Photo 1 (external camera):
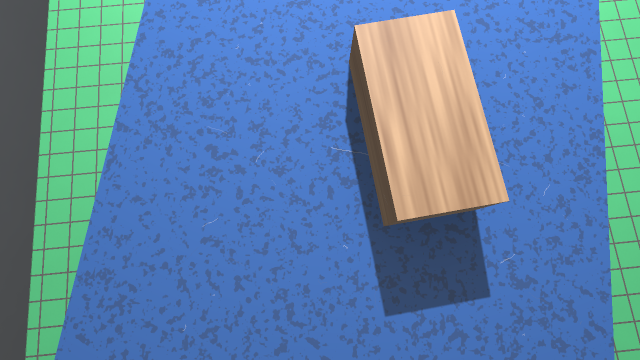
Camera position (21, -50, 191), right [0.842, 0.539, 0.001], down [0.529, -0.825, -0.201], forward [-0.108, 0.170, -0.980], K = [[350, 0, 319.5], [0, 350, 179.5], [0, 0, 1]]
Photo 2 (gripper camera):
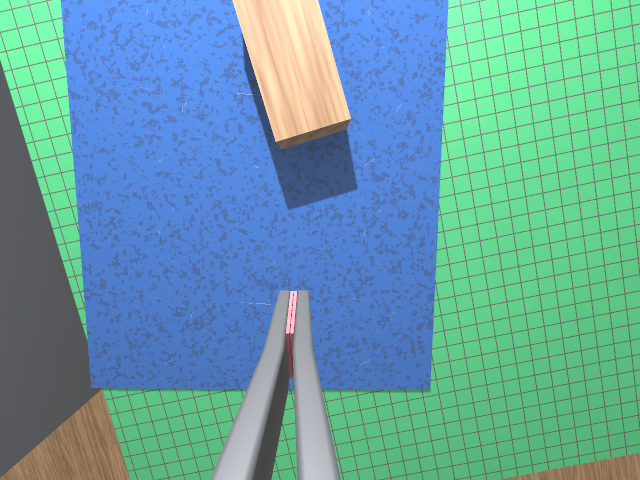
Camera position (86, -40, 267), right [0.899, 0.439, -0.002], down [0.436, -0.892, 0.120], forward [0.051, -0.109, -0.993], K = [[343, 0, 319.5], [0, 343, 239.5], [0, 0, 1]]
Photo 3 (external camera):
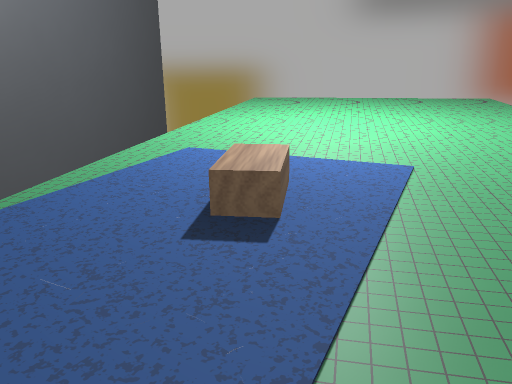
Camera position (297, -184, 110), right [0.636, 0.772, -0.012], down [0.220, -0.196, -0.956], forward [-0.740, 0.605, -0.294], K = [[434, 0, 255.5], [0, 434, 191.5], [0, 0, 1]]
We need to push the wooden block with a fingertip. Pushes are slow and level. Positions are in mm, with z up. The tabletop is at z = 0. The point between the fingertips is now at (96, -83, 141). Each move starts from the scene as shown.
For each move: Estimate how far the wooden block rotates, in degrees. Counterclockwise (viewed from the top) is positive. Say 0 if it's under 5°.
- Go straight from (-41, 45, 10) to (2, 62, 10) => -25
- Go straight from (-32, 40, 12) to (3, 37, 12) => -12
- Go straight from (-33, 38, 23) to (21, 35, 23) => -14
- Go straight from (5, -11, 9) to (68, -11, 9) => 25
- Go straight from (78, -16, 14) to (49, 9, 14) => 0
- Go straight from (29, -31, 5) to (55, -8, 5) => 19
